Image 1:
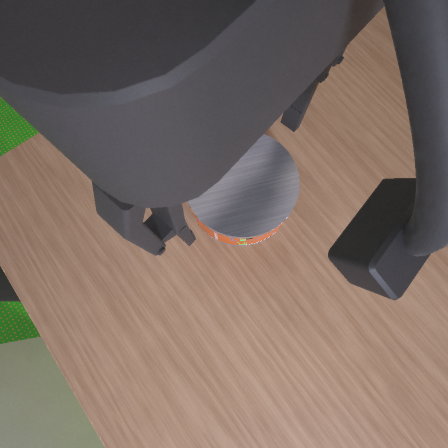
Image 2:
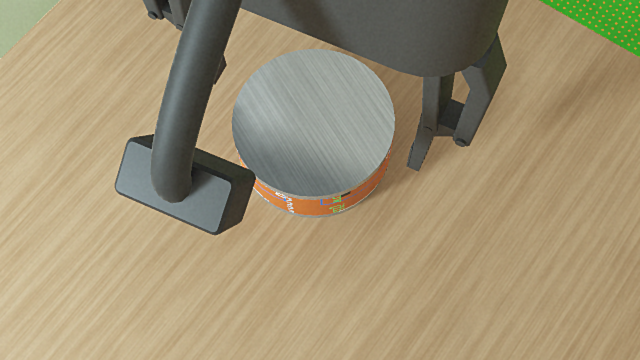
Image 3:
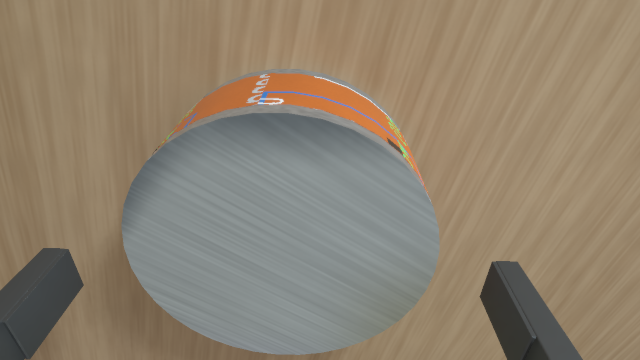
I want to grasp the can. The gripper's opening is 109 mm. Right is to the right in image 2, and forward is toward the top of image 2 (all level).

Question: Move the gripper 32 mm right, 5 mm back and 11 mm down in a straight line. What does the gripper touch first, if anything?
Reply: The can
